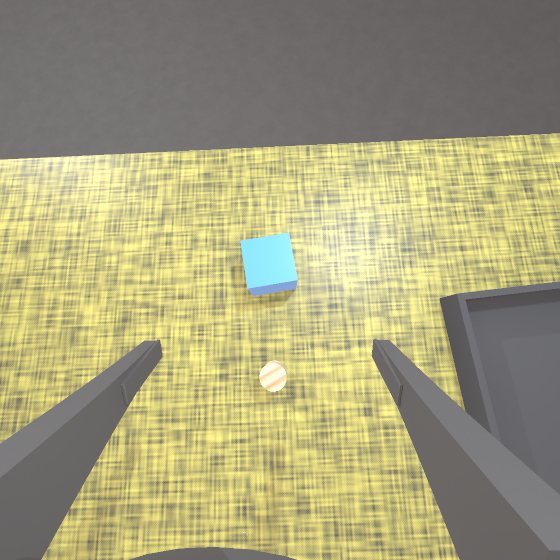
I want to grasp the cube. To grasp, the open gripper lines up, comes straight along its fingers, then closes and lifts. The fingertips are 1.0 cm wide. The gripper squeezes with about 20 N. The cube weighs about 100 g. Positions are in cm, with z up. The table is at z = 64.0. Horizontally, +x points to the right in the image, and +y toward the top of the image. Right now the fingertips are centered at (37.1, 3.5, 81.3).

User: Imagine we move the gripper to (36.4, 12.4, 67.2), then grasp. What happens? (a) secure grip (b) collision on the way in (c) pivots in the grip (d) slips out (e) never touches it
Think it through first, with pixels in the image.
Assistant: Open fingertips: (219, 255) and (319, 254)
Their height above the table: 3.2 cm
Way in: clear.
The fingers overlap it by 2.1 cm from their tips.
Width at the pads: 5.1 cm
Once gripped, the pads press on it about 10° from head-on.
Weight: about 100 g
Center of mass: (269, 266)
The pads can hold that.
Answer: a
